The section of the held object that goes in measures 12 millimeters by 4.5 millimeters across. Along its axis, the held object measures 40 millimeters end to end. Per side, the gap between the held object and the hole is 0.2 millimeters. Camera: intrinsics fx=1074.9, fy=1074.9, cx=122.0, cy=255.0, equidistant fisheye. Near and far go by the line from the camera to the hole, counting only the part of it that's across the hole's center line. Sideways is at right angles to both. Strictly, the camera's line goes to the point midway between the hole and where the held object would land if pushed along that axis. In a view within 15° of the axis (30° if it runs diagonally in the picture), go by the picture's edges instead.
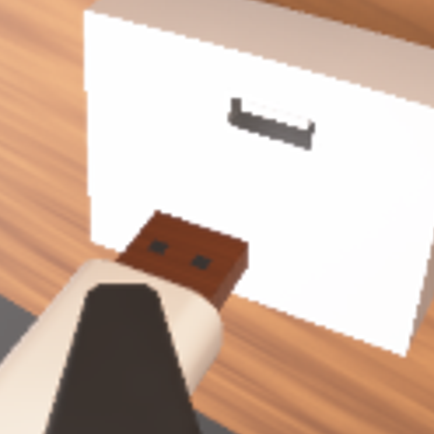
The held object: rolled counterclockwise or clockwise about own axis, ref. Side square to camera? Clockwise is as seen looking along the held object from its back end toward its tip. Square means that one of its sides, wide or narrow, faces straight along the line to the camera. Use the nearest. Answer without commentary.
counterclockwise
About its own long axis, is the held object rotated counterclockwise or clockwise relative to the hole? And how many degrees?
0 degrees
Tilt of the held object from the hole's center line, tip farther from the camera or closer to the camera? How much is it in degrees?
4 degrees closer
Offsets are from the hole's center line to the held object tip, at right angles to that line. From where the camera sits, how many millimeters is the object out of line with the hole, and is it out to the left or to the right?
2.5 mm, to the right
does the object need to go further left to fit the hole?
yes
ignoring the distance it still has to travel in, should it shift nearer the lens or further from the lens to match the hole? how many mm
further from the lens, 1.3 mm
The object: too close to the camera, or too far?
Too close
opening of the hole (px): (270, 123)
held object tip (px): (202, 237)
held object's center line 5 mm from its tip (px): (182, 265)
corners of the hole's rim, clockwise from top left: (229, 95), (315, 120), (312, 152), (227, 125)
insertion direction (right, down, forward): [0.50, -0.57, 0.66]
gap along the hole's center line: 0.0260 m
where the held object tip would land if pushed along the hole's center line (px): (290, 129)
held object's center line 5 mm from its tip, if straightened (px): (182, 262)
